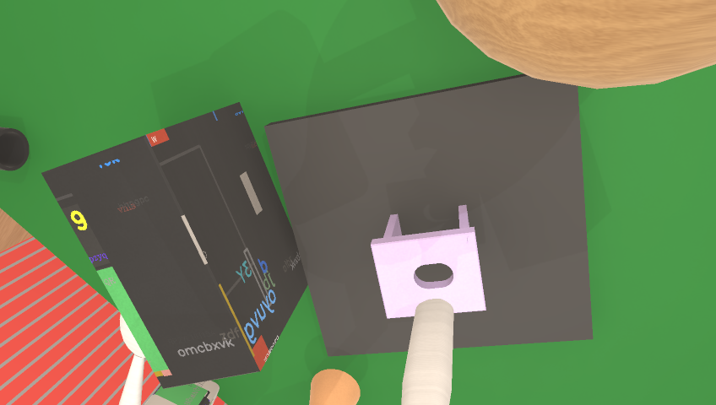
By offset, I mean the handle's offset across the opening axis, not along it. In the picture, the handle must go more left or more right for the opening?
More left

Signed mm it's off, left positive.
-1.1 mm

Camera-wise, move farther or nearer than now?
Nearer

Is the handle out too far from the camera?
Yes

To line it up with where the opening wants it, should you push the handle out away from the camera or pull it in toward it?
Pull in

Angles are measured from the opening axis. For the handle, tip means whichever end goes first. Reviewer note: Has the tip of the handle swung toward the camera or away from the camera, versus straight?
The tip has swung 3° away from the camera.

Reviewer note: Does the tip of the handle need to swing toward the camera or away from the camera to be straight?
The tip needs to swing 3° toward the camera.

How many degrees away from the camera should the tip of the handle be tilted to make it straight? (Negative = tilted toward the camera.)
-3°

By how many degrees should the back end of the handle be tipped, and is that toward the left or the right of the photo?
2°, toward the right.
